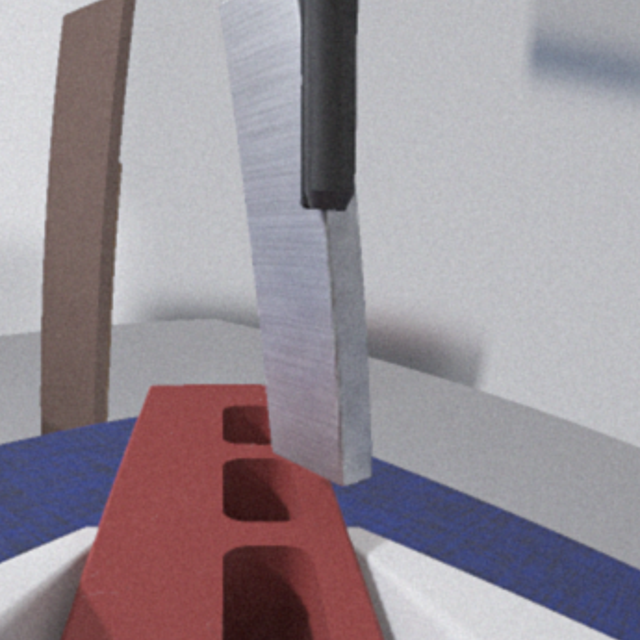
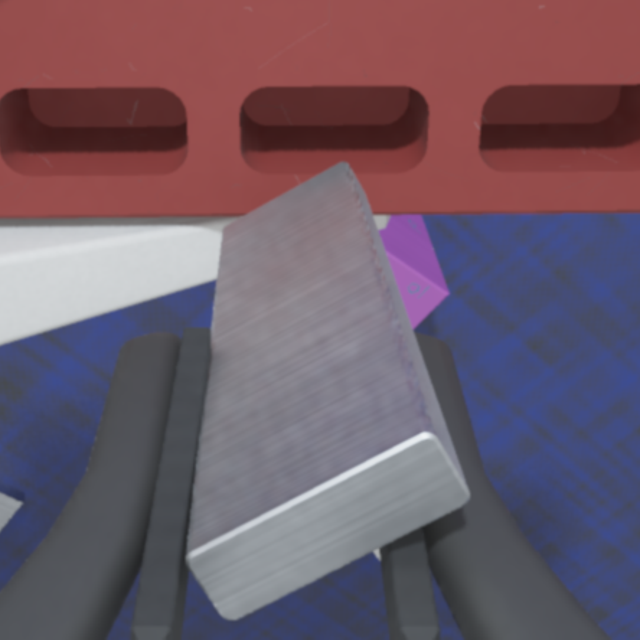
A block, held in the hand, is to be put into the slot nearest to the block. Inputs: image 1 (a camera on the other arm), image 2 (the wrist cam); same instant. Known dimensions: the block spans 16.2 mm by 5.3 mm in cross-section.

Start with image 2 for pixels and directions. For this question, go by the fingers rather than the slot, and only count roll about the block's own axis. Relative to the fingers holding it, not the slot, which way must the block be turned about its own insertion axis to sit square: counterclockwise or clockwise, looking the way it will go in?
Clockwise
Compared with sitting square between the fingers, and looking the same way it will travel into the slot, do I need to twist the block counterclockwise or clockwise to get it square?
clockwise
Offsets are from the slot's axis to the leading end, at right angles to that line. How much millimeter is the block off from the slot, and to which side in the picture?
5.7 mm to the left
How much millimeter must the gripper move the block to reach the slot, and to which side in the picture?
5.7 mm to the right
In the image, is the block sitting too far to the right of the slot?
No
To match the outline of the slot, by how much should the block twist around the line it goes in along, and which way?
Clockwise, 29.5°.
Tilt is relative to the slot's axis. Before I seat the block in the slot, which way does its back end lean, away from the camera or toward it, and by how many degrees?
Toward the camera, by 6.9 degrees.
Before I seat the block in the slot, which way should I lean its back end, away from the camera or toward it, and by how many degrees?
Away from the camera, by 6.9 degrees.
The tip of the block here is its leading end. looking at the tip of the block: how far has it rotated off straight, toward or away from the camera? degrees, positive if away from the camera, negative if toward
+6.9°
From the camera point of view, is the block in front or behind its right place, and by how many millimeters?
Behind, 7.1 mm
